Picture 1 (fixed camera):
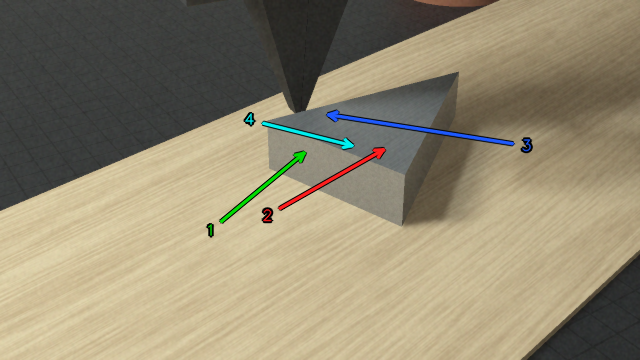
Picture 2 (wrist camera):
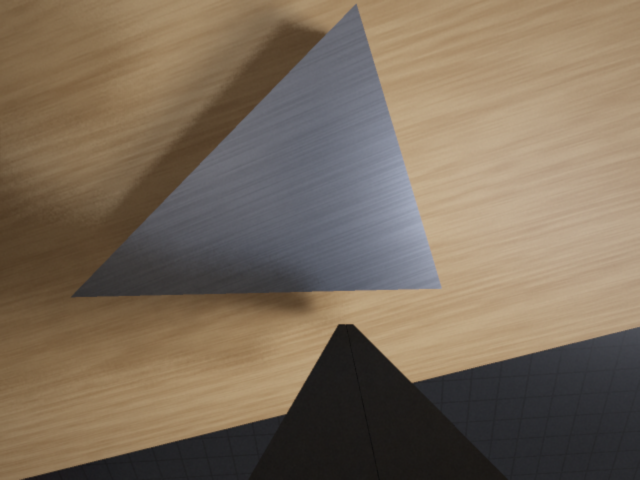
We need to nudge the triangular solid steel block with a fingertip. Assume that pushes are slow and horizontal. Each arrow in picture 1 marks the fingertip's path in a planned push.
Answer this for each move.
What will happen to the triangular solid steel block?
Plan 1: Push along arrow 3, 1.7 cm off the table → It slides, and turns counterclockwise by about 50° (seen from above).
